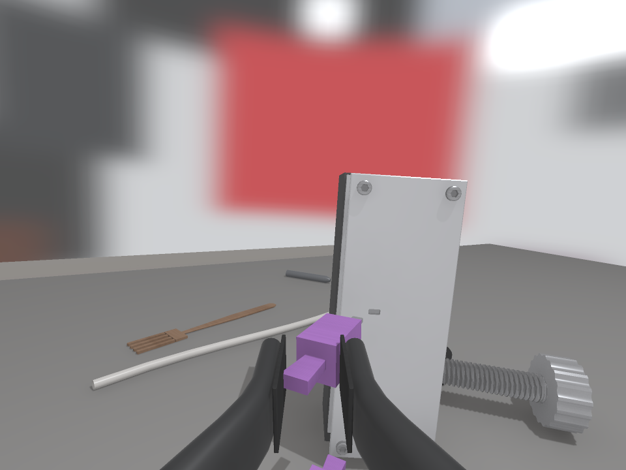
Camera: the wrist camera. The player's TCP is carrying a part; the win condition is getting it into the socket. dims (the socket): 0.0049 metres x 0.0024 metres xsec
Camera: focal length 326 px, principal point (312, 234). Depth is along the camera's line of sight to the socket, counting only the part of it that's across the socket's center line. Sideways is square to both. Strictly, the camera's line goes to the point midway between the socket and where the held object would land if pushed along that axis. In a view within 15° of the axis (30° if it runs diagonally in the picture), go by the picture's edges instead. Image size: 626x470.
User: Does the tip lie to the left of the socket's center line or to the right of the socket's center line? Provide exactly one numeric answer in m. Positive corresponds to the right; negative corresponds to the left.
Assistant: -0.0072
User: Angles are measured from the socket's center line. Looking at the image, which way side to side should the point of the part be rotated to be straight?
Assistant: Left
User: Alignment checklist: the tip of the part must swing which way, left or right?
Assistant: left
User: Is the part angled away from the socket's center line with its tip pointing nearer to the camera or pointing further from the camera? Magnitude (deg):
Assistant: 12 deg further
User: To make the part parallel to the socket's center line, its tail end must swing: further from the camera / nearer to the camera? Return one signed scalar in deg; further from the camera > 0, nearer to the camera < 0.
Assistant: 12
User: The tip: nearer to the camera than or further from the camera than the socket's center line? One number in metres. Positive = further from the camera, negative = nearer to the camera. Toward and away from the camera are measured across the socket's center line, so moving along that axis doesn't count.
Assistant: -0.0036
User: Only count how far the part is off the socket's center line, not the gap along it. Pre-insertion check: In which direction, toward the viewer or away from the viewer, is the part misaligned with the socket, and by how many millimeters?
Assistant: Toward the viewer, 3.6 mm
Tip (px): (357, 319)
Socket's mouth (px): (374, 312)
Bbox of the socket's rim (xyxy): [368, 308, 380, 315]
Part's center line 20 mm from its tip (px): (337, 339)
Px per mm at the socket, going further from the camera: 2.3
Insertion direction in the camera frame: [0.00, -0.13, 0.99]
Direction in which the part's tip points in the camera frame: [0.46, -0.12, 0.88]
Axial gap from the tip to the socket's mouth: 0.0083 m
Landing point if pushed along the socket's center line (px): (355, 311)
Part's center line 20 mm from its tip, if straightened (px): (366, 342)
